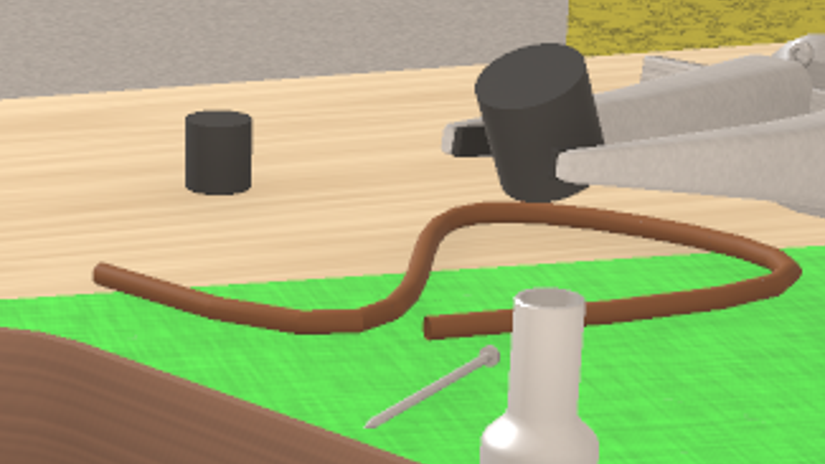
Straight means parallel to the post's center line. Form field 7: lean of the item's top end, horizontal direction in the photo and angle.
Left, 15.1°

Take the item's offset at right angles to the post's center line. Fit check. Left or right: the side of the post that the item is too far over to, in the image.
Left

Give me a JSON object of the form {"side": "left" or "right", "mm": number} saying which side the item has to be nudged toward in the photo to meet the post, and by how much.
{"side": "right", "mm": 0.7}

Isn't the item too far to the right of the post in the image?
No

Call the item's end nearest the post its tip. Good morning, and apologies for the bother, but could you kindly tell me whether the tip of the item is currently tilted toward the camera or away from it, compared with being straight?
Away

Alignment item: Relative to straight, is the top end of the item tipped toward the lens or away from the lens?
The top end is tipped 20.0° toward the lens.

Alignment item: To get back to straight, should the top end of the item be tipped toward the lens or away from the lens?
The top end should be tipped 20.0° away from the lens.
